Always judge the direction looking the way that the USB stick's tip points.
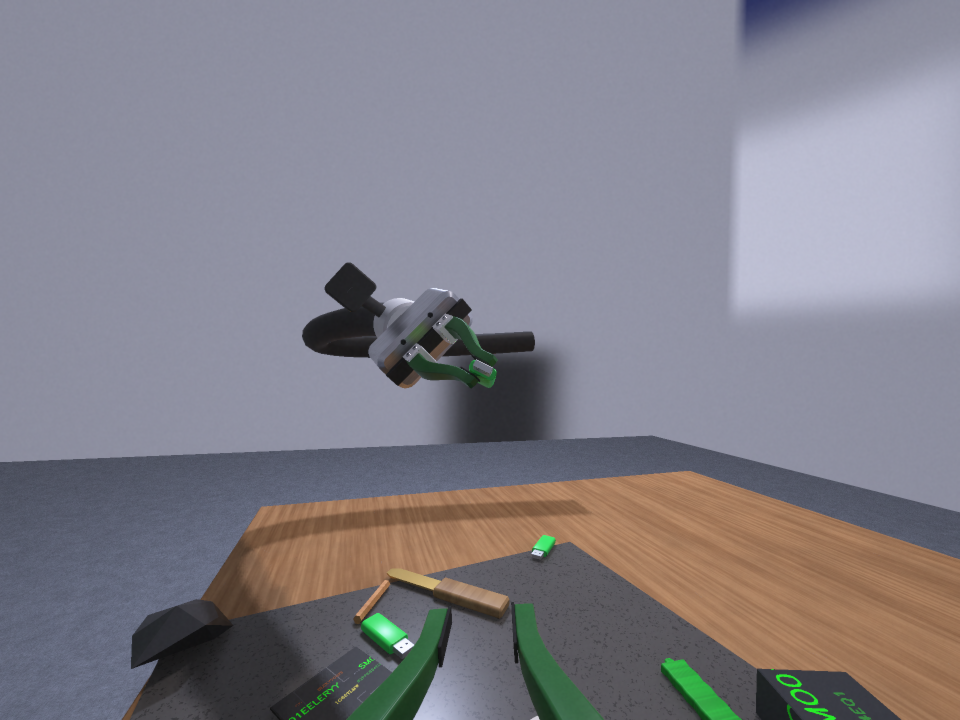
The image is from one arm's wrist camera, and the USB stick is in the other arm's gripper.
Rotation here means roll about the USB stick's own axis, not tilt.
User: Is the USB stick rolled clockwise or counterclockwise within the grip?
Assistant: Clockwise
